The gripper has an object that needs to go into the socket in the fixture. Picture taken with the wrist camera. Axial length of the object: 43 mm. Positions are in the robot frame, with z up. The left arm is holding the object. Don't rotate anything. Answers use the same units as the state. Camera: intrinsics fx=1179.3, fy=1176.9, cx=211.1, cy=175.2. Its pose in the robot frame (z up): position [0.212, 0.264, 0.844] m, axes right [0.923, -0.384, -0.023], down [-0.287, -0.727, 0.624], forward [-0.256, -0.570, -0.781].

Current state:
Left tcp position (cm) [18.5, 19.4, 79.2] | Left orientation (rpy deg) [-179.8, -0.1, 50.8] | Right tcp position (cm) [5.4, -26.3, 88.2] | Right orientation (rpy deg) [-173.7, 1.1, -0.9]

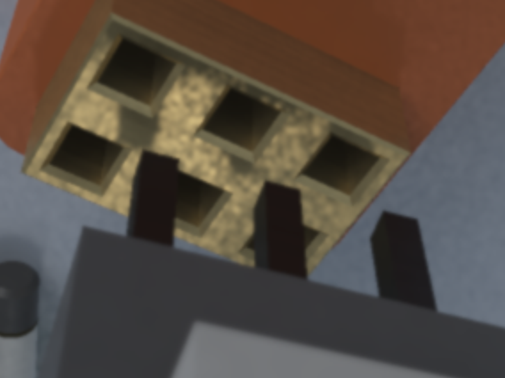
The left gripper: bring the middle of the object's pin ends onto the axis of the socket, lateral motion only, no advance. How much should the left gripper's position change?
[-0.4, 0.3, 0.0]
